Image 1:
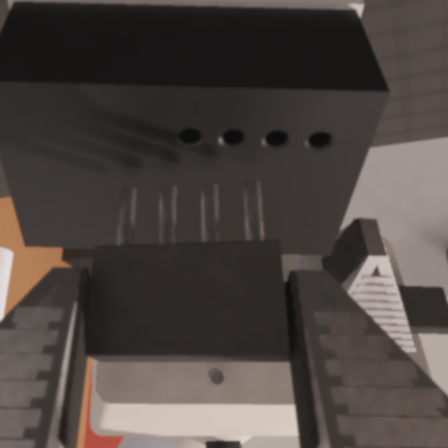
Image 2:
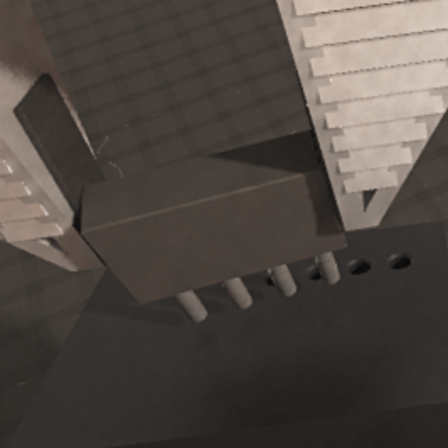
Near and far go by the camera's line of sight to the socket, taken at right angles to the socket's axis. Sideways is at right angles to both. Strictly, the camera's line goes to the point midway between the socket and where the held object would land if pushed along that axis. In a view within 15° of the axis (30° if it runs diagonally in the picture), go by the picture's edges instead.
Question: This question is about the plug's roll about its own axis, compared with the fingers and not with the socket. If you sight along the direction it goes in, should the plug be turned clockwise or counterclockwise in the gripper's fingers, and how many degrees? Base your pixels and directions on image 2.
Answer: Clockwise, 9 degrees
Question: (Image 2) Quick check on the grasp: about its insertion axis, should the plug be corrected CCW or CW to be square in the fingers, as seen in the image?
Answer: CW
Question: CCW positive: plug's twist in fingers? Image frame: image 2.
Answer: +9°
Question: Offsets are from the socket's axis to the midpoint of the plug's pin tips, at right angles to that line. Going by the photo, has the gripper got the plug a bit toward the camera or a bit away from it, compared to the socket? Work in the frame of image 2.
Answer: A bit toward the camera, 6 mm.
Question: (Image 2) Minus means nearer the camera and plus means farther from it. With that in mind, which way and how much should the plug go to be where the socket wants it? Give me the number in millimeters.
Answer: +6 mm
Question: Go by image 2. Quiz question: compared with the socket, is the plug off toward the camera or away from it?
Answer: Toward it
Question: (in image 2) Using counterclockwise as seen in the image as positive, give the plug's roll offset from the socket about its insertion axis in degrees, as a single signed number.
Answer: 11
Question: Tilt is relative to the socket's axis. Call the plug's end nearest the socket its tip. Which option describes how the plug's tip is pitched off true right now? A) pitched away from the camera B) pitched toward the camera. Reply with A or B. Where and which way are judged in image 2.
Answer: A
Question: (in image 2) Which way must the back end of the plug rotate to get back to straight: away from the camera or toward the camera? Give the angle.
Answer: Away from the camera, 17°
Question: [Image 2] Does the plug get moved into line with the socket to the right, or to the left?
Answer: right
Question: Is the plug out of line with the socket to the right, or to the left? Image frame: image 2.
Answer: left
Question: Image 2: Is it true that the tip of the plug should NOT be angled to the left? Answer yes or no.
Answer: no
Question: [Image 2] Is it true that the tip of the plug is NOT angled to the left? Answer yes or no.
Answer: yes
